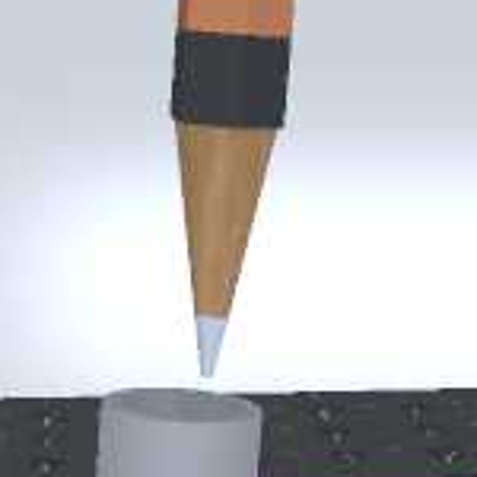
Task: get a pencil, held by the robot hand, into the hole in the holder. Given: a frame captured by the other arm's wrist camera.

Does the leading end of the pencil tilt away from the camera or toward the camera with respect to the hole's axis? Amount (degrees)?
0.0 degrees
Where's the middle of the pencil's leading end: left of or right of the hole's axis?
right
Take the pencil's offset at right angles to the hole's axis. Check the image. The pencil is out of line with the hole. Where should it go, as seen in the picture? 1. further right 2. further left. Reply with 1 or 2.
2
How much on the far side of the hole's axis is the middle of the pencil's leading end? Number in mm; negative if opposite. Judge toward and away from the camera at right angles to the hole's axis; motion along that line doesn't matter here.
-2.1
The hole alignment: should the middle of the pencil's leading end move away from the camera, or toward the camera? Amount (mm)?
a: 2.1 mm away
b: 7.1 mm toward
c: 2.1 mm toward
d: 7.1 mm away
a
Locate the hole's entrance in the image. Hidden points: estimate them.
[182, 404]
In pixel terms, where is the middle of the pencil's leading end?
[206, 376]
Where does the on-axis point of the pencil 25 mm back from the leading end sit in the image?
[231, 55]
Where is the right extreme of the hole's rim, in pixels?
[244, 409]
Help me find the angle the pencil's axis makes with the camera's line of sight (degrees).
78.8 degrees
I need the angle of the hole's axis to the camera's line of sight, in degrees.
77.9 degrees
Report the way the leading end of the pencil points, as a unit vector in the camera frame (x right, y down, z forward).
[-0.08, 0.98, 0.18]
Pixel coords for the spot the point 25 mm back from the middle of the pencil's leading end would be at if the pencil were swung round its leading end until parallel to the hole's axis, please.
[231, 55]
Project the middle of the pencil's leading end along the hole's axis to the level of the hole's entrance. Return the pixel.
[204, 411]
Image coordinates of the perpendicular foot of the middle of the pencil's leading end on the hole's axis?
[184, 369]
